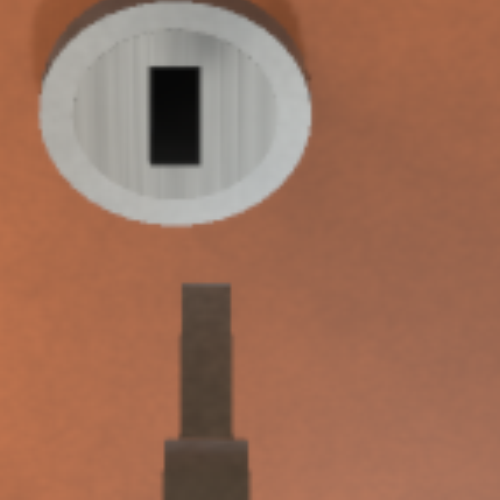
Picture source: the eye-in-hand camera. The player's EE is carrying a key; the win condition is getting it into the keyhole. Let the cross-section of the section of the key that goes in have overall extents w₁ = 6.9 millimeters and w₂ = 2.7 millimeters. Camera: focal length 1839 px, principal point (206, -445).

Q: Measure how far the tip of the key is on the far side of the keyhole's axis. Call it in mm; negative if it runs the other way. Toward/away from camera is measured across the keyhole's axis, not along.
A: 3.2
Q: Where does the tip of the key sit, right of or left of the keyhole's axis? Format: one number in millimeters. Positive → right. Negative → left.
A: 2.0
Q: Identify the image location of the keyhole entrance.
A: (175, 116)
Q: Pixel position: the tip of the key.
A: (206, 297)
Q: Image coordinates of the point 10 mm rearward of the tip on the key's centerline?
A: (206, 437)
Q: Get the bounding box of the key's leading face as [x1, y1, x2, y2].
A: [182, 282, 229, 311]
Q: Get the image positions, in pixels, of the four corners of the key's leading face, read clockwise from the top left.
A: (182, 282), (229, 282), (229, 311), (182, 311)
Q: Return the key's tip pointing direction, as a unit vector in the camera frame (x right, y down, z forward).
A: [0.00, -0.36, 0.93]
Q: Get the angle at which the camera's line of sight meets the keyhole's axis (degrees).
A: 38
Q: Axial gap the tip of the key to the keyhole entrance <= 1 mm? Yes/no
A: No
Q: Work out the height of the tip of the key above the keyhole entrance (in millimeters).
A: 12.0
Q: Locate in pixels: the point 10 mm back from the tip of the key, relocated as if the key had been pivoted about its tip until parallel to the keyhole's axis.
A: (205, 437)
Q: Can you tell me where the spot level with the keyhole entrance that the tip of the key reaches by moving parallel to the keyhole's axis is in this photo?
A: (206, 158)
